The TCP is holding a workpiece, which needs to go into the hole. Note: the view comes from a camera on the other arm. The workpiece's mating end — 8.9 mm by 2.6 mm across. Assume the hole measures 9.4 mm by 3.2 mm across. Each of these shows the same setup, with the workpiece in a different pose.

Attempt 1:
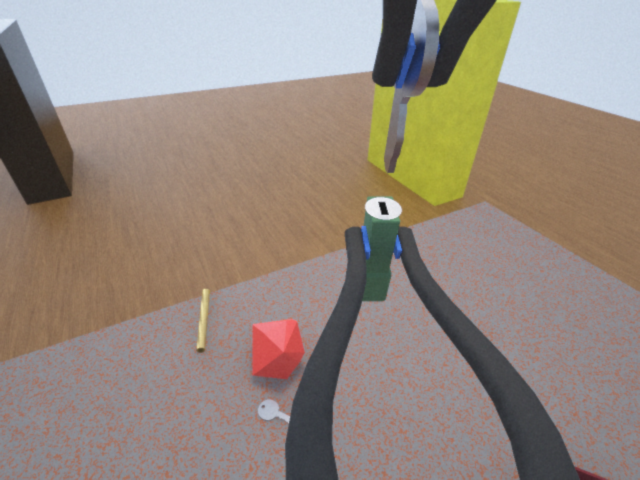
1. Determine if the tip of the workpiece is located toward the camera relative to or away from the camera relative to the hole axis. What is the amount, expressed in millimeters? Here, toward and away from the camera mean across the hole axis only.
Toward, 0.1 mm
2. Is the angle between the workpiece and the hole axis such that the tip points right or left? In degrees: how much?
0°
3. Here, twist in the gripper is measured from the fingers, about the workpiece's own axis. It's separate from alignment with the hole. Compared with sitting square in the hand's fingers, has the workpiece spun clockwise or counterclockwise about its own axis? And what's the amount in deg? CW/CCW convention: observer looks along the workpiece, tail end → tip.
Counterclockwise, 8°
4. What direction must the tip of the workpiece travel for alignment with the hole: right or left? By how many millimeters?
Right, 0.2 mm
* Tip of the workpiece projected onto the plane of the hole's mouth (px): [382, 208]
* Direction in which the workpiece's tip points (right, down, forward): [-0.02, 0.74, 0.68]

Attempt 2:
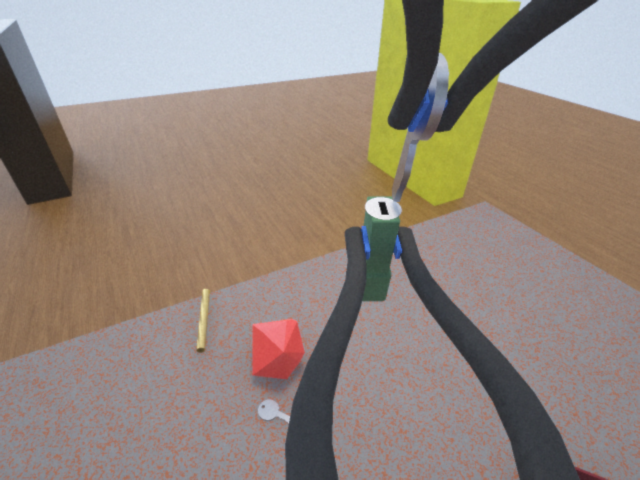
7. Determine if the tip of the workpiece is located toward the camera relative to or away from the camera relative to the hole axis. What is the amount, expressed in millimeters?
Away, 3.7 mm
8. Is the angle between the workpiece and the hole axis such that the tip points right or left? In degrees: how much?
Left, 4°
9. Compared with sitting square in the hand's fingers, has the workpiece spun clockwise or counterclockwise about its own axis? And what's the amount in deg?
0°
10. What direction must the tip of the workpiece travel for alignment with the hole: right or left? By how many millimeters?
Left, 4.3 mm
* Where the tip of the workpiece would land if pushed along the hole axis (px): [394, 204]
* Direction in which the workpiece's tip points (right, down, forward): [-0.08, 0.72, 0.69]

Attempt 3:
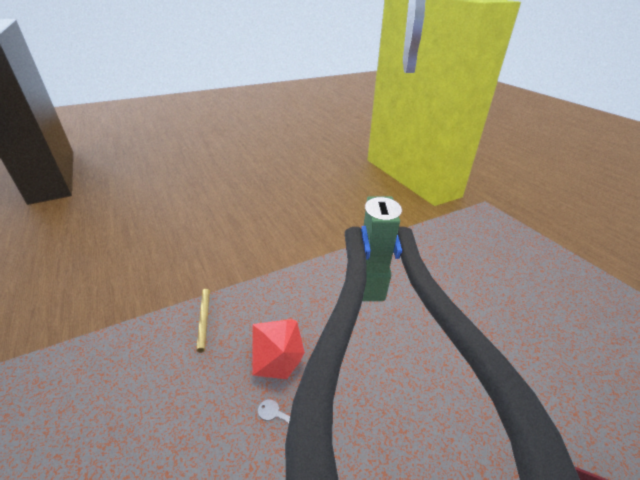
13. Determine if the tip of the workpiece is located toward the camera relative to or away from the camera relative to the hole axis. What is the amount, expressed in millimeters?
Toward, 2.4 mm
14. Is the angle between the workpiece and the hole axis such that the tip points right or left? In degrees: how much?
Right, 4°
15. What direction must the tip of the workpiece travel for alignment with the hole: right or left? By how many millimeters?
Left, 0.5 mm
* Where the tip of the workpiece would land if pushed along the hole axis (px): [383, 211]
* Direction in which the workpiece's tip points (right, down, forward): [0.01, 0.84, 0.54]

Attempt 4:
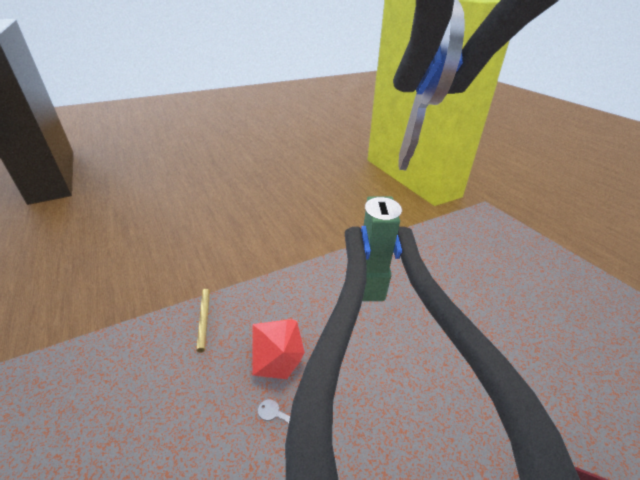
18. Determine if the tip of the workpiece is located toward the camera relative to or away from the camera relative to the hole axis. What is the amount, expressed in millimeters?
Away, 3.3 mm
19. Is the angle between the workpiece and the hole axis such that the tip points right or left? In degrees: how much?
Left, 4°
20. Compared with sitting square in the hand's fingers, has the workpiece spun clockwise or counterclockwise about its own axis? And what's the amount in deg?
Clockwise, 1°
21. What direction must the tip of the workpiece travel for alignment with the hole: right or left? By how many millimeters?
Left, 4.3 mm
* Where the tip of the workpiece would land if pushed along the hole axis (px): [394, 205]
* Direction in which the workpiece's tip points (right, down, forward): [-0.05, 0.62, 0.79]
